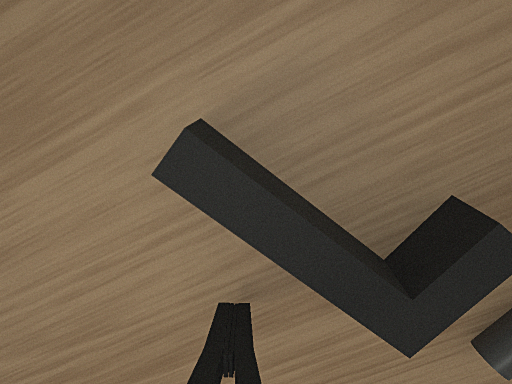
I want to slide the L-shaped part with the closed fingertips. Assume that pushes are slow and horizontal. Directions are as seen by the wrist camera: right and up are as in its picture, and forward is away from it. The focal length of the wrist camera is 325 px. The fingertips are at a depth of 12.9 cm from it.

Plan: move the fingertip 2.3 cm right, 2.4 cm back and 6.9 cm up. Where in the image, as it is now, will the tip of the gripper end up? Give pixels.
[301, 126]

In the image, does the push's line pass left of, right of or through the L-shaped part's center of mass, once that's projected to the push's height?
Left of it

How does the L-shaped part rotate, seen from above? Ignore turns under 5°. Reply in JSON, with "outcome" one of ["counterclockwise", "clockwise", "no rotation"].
{"outcome": "clockwise"}
